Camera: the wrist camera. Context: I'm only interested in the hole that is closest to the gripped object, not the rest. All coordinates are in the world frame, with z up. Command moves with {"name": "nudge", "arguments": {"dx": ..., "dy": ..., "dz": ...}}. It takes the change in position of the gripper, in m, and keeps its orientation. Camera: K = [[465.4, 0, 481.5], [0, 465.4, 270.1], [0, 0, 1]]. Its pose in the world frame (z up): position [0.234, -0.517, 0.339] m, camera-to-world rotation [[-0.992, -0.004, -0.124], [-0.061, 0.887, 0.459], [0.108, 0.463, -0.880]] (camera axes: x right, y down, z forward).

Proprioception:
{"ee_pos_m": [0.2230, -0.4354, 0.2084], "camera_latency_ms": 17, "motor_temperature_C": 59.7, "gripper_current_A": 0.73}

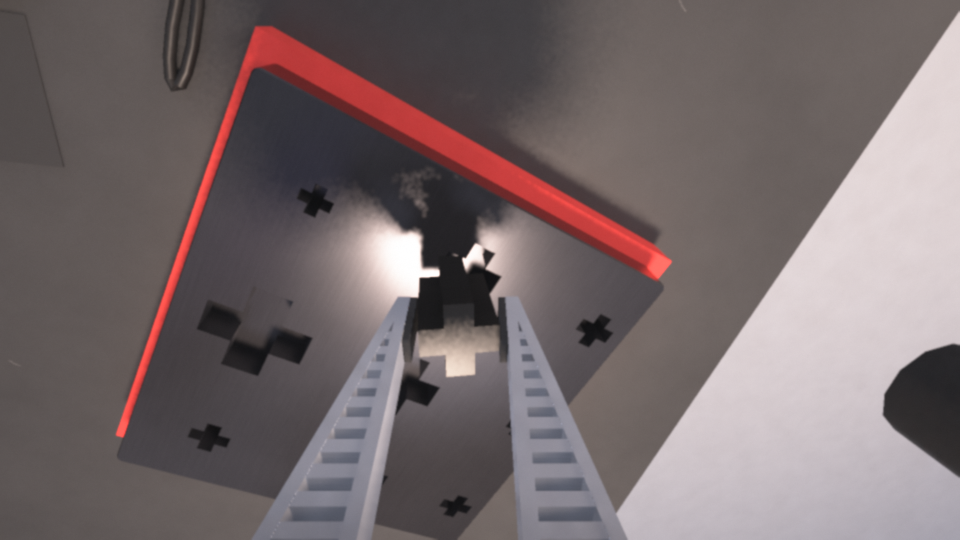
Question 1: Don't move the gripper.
{"name": "nudge", "arguments": {"dx": 0.0000, "dy": 0.0000, "dz": 0.0000}}
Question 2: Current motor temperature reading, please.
59.7 C
